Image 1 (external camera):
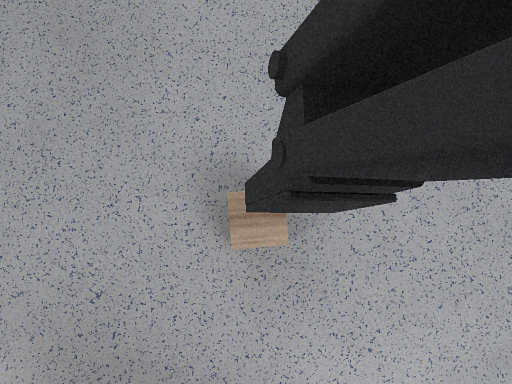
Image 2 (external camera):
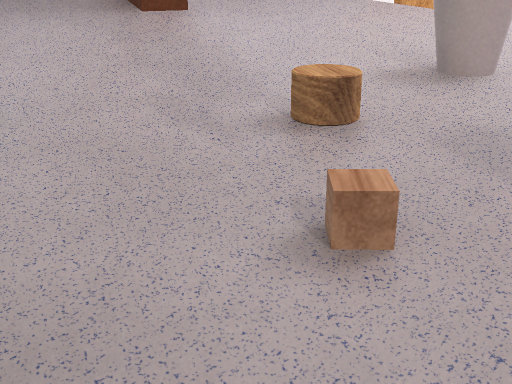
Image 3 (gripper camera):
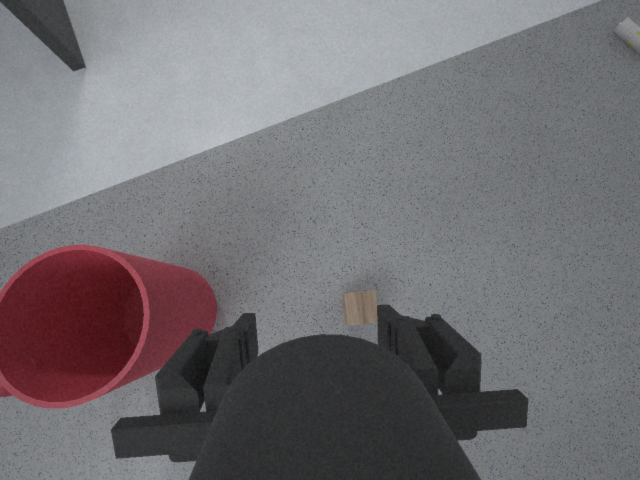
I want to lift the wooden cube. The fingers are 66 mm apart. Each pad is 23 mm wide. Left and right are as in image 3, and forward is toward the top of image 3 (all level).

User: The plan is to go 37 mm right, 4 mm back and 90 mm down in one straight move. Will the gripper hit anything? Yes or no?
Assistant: No
